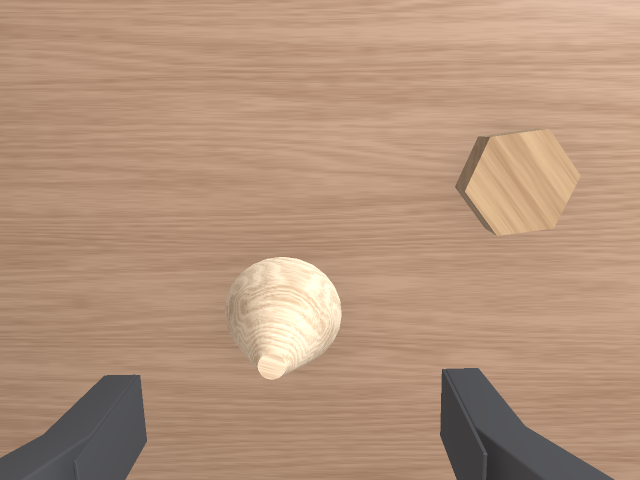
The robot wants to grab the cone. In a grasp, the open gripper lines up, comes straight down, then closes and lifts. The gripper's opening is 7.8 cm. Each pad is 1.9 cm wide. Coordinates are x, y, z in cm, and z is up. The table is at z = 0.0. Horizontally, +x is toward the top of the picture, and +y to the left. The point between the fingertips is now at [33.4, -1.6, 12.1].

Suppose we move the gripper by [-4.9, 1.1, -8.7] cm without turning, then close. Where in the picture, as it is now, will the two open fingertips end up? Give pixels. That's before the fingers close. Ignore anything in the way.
[191, 405] and [367, 402]

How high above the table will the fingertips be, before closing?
3.4 cm

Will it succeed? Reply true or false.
false

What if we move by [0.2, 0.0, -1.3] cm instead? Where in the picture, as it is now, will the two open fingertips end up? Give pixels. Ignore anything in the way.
[158, 376] and [431, 371]

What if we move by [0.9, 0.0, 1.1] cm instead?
[126, 398] and [452, 392]
